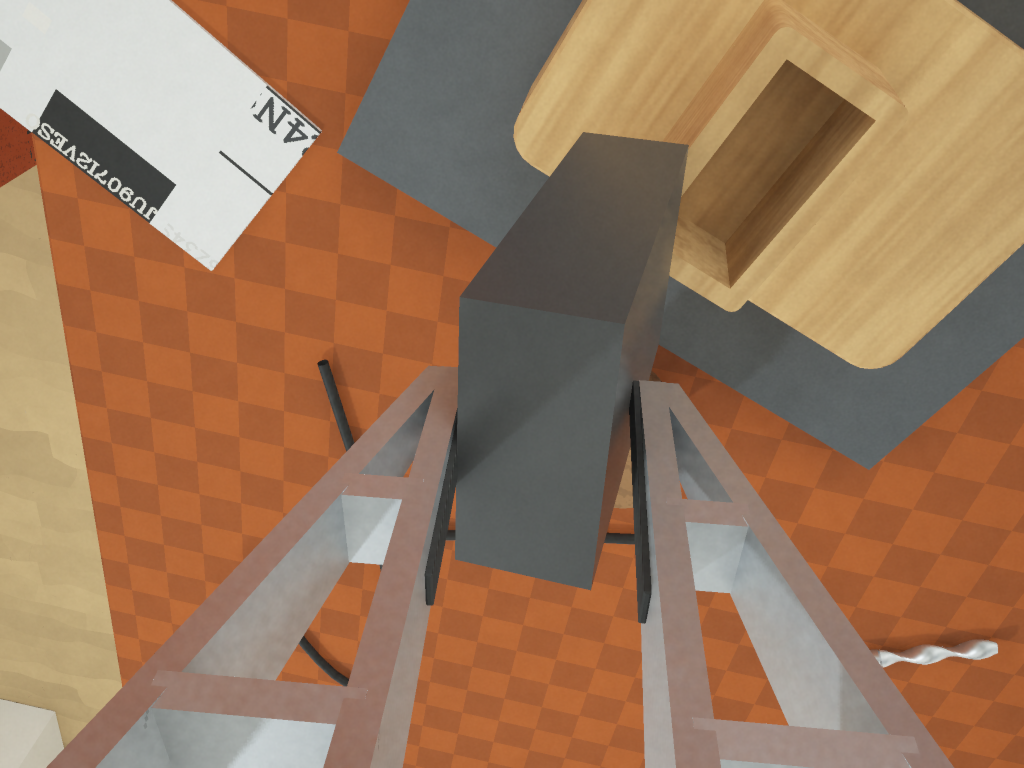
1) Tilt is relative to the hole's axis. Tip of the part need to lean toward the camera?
Yes
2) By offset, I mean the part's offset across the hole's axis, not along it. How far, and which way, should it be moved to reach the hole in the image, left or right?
23.0 mm right
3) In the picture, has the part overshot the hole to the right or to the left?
It has overshot to the left.
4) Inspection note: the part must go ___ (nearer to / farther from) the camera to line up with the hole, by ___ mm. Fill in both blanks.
Nearer to, 6.4 mm
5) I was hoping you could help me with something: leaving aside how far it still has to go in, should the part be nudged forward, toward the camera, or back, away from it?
forward
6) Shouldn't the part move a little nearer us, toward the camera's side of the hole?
Yes
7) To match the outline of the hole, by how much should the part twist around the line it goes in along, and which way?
Clockwise, 28°.
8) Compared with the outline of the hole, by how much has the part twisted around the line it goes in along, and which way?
Anticlockwise, 28°.
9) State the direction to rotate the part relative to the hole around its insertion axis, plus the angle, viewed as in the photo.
clockwise, 28°
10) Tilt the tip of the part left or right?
Left
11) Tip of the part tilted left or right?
Right
